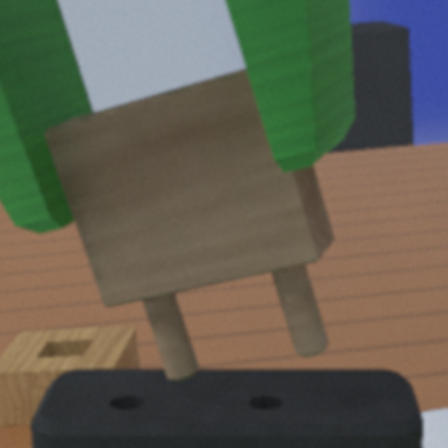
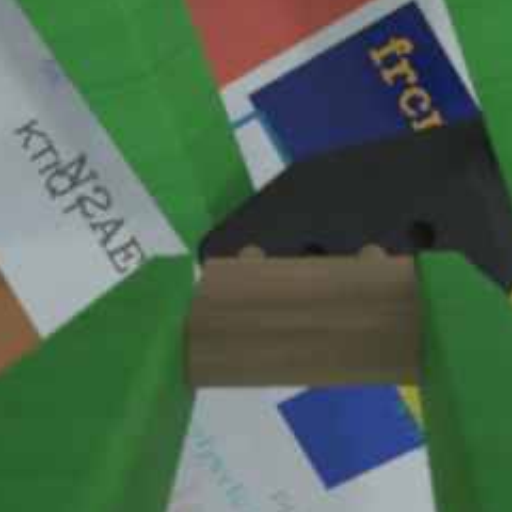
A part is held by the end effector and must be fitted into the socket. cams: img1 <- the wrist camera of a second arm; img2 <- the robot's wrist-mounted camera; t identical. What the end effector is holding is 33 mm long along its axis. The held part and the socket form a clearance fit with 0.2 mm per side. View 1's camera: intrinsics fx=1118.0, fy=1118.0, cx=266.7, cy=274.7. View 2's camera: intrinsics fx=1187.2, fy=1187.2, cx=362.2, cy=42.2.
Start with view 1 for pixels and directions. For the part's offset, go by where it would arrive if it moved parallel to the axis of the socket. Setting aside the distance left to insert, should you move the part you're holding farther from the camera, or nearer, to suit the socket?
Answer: Farther
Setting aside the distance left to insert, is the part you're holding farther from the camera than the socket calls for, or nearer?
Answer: Nearer
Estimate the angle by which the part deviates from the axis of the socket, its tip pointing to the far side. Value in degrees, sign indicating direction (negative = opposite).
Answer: -4
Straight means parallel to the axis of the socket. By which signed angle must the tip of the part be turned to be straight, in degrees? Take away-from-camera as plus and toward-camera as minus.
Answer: +4°
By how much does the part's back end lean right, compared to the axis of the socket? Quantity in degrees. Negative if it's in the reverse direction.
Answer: -17
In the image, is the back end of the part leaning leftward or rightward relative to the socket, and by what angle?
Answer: Leftward, 17°
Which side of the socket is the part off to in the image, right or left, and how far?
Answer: Right, 6.2 mm
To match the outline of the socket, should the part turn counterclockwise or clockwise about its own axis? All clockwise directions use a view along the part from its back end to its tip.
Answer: counterclockwise
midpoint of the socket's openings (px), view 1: x=196, y=402
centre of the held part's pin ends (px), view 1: x=247, y=364
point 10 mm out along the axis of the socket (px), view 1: x=194, y=324
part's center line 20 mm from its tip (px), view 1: x=196, y=204
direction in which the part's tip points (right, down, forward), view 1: [0.29, 0.93, 0.22]
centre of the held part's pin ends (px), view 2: x=311, y=258
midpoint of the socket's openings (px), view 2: x=366, y=246
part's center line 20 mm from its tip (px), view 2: x=307, y=311
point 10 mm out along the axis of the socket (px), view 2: x=346, y=271
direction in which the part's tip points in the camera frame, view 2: [-0.02, -0.15, 0.99]
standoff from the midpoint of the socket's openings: 5.5 mm
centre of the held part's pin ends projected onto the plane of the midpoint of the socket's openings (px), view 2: x=323, y=244
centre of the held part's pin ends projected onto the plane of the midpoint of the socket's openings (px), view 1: x=248, y=407
